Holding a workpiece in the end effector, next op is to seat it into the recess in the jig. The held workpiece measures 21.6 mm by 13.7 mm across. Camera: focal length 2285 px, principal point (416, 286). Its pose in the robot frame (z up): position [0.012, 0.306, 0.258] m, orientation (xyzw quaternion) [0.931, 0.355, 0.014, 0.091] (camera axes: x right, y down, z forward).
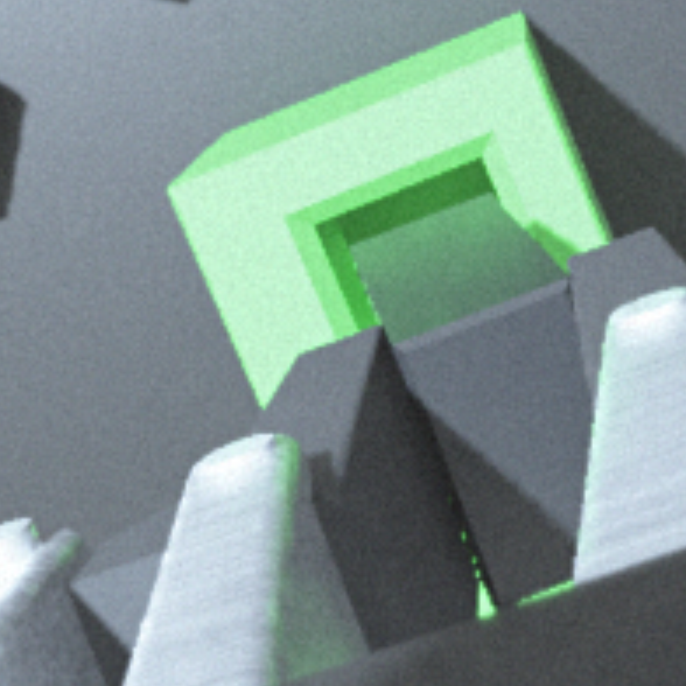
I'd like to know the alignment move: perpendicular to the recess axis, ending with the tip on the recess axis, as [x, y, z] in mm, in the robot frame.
[-0.5, -1.4, 0.0]

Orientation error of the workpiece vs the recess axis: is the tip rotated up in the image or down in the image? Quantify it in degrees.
0°

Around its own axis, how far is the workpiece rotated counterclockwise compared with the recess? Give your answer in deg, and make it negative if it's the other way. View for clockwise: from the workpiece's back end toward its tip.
-2

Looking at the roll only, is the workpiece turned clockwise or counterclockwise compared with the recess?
clockwise

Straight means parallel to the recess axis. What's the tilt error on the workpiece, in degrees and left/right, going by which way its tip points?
8° left

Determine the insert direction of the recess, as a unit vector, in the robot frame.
[0.00, 0.00, -1.00]

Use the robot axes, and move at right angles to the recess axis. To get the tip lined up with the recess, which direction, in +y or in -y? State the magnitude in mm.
1 mm -y

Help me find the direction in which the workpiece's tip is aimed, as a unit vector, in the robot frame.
[-0.11, -0.09, -0.99]
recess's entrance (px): (447, 315)
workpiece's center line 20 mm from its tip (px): (488, 376)
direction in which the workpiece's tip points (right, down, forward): [-0.10, -0.18, 0.98]
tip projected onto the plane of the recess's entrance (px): (461, 308)
